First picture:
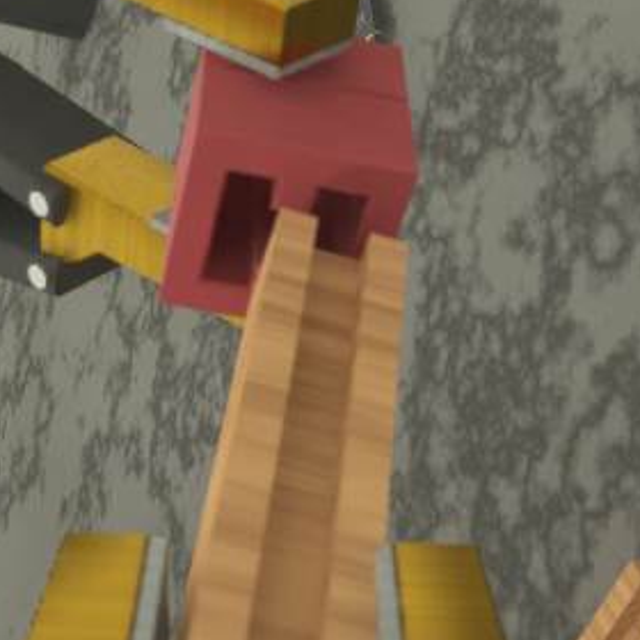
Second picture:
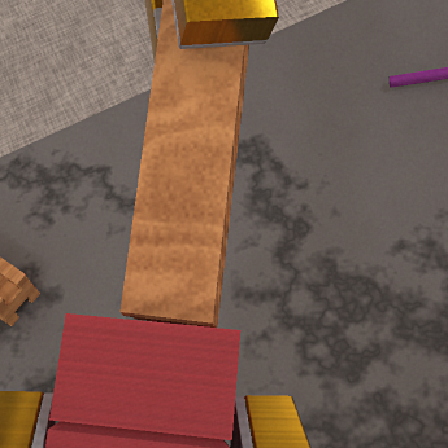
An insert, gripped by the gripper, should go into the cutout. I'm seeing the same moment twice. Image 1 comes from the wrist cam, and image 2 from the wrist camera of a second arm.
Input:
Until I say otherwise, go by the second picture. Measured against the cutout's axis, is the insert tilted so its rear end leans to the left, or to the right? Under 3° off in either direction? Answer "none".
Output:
none
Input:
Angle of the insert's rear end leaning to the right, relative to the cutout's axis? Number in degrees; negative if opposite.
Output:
+0.9
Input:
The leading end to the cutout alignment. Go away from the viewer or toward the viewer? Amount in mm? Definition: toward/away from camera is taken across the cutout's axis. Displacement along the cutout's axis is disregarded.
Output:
Toward, 6 mm
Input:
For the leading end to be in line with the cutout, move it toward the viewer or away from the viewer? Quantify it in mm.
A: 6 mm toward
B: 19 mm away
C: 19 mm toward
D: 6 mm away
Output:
A
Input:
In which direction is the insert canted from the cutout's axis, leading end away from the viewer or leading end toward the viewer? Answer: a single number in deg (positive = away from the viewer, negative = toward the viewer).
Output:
+6.6
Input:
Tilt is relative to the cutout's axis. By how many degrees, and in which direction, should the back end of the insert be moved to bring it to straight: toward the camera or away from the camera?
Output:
6.6°, away from the camera
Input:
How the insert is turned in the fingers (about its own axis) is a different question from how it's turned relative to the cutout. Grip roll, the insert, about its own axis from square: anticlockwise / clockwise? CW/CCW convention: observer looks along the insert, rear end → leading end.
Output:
Clockwise
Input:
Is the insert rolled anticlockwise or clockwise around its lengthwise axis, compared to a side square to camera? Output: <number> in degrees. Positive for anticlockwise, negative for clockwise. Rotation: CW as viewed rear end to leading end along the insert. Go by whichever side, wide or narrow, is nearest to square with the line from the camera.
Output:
-7.0
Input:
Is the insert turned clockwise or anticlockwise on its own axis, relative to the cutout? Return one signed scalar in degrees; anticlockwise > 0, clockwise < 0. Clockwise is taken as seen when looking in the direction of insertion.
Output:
-1.7
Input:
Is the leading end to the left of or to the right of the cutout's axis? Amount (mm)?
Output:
Right, 2 mm
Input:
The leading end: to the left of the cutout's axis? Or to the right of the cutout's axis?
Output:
Right
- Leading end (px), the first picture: (327, 271)
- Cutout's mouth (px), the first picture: (283, 241)
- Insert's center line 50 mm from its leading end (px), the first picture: (281, 567)
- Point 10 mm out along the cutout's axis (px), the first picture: (282, 287)
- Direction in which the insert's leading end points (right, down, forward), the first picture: [0.12, -0.58, 0.81]
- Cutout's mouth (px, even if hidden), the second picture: (159, 333)
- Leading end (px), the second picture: (170, 322)
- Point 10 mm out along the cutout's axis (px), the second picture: (165, 282)
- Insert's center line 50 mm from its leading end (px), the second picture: (200, 86)
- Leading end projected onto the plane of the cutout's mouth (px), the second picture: (169, 338)
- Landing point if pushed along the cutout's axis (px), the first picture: (326, 256)
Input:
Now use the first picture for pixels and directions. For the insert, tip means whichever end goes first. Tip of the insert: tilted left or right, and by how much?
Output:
Right by 6.6°
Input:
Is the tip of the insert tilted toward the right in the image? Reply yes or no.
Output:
yes
